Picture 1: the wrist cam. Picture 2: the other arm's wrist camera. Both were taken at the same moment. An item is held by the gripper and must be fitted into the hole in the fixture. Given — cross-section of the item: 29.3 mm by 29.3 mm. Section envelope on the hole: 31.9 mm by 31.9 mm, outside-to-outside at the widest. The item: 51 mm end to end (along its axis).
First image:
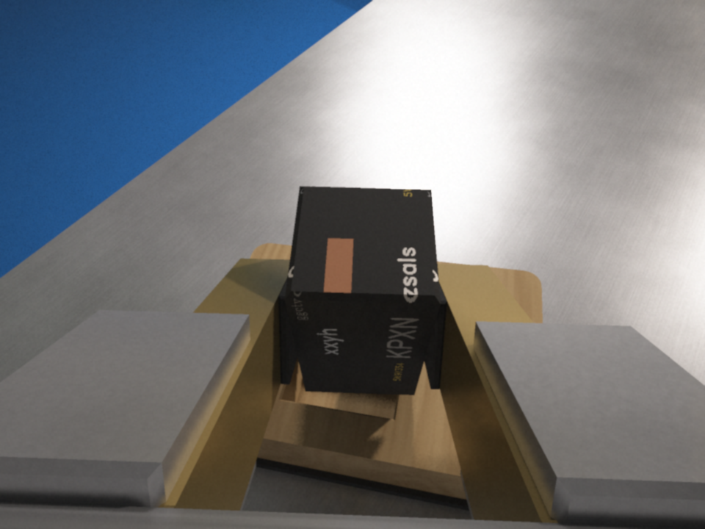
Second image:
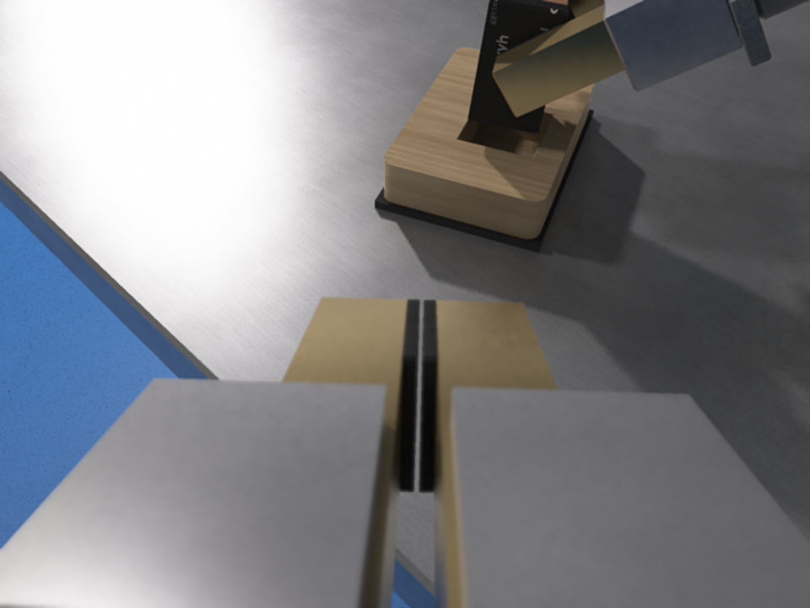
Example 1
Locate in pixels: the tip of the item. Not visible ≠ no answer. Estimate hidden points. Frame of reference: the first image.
[361, 345]
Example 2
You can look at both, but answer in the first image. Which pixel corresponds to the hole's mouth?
[348, 357]
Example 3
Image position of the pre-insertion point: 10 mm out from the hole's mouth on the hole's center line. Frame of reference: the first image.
[344, 339]
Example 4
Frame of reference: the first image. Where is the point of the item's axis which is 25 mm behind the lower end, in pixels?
[362, 301]
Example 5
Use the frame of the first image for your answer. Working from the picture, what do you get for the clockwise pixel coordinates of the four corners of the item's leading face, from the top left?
[317, 303], [406, 306], [409, 392], [310, 389]
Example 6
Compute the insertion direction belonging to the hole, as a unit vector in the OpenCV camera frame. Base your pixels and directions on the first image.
[0.09, 0.63, 0.77]
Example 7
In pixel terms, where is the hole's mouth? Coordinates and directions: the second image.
[506, 126]
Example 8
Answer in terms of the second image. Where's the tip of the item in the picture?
[505, 111]
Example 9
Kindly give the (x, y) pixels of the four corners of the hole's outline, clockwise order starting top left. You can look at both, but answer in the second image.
[481, 98], [552, 115], [532, 157], [458, 138]
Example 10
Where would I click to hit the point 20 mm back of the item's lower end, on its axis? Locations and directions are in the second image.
[515, 67]
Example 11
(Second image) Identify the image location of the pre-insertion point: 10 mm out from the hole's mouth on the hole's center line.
[508, 106]
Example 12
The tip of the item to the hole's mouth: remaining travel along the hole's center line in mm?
5 mm
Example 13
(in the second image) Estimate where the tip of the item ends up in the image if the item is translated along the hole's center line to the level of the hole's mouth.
[504, 120]
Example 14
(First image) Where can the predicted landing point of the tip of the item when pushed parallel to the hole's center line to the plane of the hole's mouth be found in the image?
[362, 353]
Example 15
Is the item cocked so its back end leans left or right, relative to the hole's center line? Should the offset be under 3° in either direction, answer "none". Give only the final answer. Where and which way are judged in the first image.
Right
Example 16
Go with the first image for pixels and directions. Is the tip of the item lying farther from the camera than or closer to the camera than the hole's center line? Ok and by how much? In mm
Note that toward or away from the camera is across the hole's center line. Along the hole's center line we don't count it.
0 mm
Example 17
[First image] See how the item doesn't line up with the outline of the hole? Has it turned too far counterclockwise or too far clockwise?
counterclockwise
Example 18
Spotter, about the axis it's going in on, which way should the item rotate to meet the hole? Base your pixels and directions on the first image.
Clockwise
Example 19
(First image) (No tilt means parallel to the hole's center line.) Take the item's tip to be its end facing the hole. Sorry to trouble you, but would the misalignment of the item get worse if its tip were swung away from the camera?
Yes
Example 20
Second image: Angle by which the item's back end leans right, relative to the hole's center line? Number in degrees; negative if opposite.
4.4
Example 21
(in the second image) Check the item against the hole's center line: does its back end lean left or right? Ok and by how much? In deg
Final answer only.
4.4° right
